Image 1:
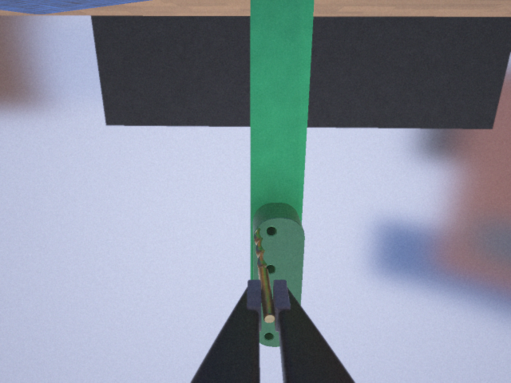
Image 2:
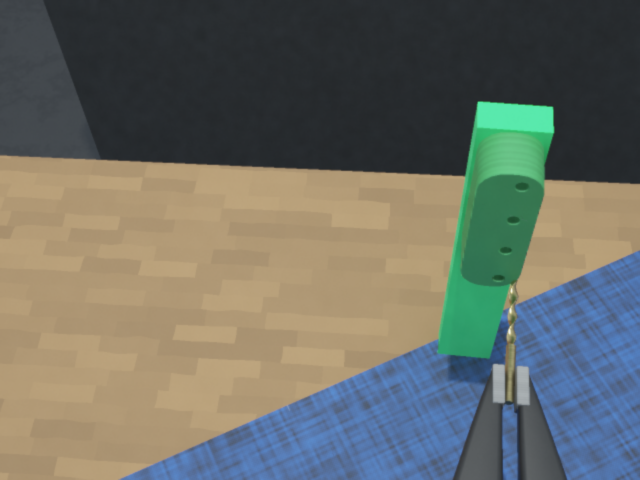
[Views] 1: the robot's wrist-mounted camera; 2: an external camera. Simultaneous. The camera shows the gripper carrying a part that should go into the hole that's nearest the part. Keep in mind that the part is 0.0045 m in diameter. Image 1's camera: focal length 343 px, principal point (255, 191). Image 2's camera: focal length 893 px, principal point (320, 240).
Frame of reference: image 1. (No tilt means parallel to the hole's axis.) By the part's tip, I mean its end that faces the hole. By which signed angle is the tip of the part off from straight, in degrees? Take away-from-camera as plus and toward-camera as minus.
-4°

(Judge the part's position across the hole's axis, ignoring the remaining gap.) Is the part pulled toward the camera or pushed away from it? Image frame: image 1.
pulled

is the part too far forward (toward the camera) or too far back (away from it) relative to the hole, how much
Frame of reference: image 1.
too far forward, 1.3 mm

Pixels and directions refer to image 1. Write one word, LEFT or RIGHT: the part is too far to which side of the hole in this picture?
LEFT

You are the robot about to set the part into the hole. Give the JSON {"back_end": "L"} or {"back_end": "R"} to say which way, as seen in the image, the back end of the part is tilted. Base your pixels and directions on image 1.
{"back_end": "R"}
